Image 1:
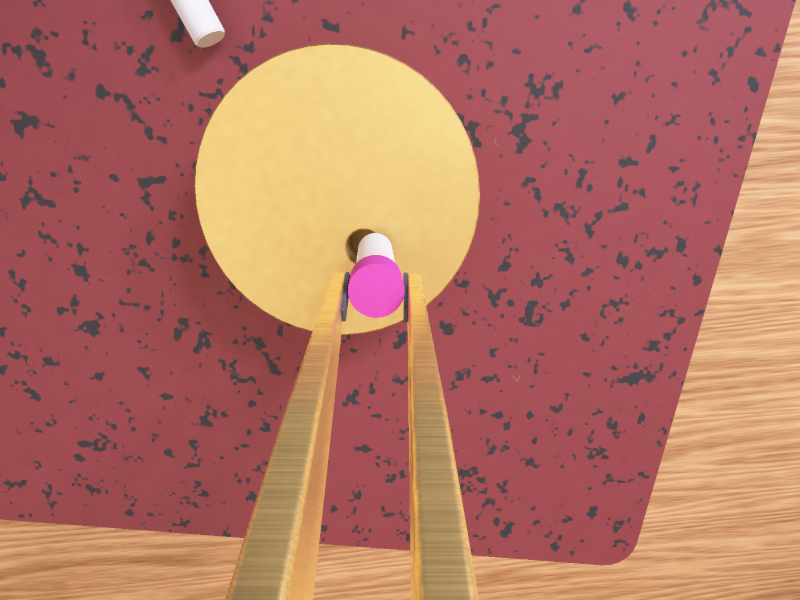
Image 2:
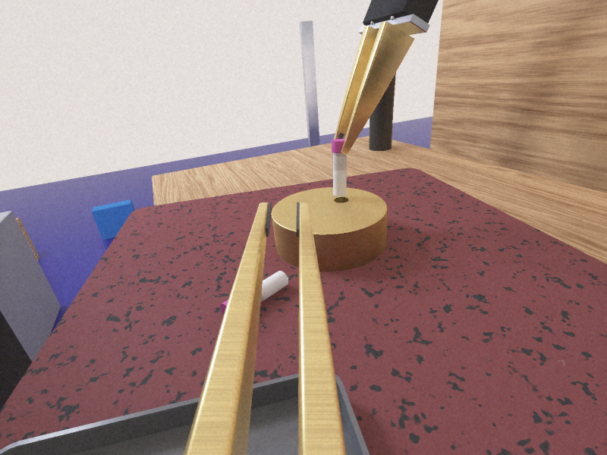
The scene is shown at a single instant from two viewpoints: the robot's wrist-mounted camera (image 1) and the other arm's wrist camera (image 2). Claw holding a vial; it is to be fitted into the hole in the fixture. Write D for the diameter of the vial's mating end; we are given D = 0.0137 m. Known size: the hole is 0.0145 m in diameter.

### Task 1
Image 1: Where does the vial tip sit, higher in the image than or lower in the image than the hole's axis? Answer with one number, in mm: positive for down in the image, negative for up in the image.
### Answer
0.3

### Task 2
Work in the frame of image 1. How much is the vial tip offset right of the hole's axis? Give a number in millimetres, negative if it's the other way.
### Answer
4.8

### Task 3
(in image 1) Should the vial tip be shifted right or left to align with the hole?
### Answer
Left

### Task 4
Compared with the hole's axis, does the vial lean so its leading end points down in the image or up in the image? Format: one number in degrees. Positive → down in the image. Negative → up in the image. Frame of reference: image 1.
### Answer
-3

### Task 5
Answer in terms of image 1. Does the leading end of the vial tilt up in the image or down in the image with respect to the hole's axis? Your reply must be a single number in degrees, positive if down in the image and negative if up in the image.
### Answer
-3

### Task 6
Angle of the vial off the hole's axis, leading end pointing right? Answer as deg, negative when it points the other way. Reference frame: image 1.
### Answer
-2

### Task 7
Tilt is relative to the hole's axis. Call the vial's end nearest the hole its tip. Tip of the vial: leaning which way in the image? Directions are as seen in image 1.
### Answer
Left
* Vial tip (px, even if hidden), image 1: [375, 249]
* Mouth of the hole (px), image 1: [363, 247]
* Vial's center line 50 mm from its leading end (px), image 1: [376, 284]
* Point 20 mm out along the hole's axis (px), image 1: [360, 255]
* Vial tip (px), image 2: [339, 195]
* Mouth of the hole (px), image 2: [341, 199]
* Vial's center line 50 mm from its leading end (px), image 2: [339, 146]
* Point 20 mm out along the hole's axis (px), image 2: [340, 181]
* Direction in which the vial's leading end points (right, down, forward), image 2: [0.04, 0.92, 0.38]
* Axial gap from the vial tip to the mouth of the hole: 3.6 mm
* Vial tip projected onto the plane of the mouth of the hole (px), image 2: [339, 198]
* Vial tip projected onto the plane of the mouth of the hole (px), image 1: [375, 248]

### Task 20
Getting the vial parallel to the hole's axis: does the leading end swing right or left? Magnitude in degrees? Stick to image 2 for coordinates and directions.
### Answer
Right, 2 degrees

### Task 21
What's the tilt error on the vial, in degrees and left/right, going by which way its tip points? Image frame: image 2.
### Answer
2° left

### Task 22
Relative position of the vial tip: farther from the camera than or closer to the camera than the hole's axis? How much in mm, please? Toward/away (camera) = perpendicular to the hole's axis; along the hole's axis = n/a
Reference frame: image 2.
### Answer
Farther, 4.5 mm

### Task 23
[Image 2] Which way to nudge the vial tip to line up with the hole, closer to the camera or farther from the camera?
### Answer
Closer
